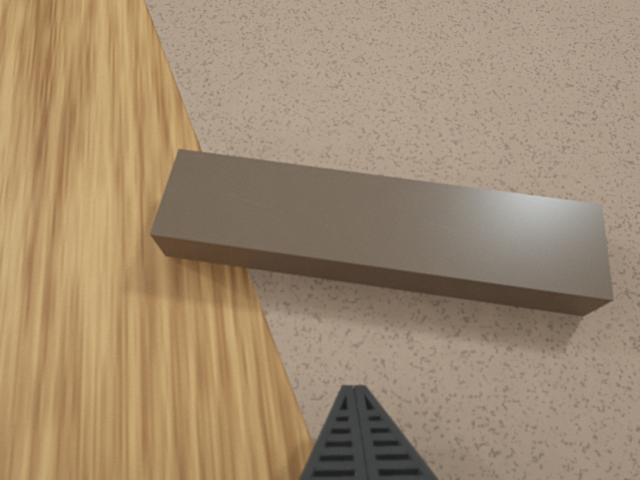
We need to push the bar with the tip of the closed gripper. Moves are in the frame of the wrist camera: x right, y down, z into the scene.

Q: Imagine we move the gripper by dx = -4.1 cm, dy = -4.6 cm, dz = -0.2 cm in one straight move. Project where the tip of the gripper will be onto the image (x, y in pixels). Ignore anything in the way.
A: (182, 218)

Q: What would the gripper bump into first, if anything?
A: Nothing
